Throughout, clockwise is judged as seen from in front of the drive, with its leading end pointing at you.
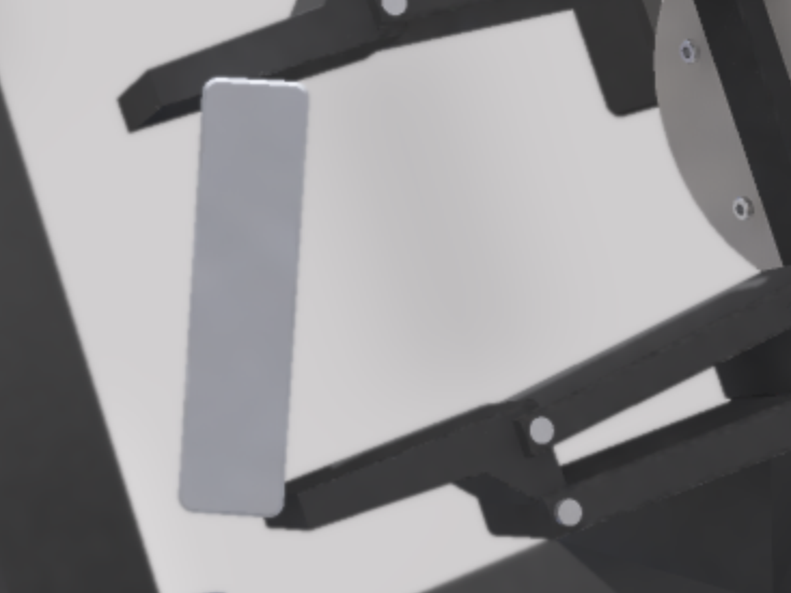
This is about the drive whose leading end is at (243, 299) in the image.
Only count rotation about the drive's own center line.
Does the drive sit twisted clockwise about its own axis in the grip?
Yes
